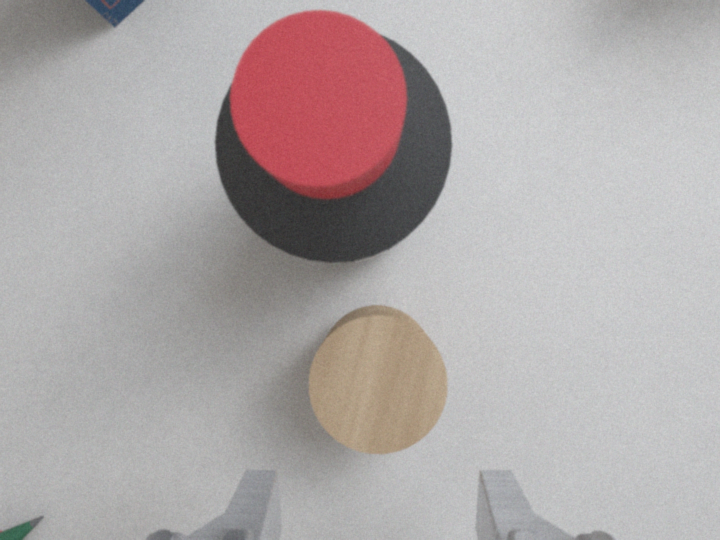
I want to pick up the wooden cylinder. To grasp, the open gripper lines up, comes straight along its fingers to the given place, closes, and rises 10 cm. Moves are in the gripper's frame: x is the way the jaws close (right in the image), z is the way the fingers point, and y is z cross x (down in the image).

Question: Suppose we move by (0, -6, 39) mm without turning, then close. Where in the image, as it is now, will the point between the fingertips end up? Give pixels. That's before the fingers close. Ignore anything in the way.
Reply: (376, 393)

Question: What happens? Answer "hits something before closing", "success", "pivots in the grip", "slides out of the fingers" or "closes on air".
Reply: success

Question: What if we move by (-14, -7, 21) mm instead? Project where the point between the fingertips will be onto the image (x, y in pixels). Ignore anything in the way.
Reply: (326, 428)

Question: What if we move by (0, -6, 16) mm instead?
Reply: (377, 441)

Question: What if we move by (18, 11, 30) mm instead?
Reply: (436, 460)
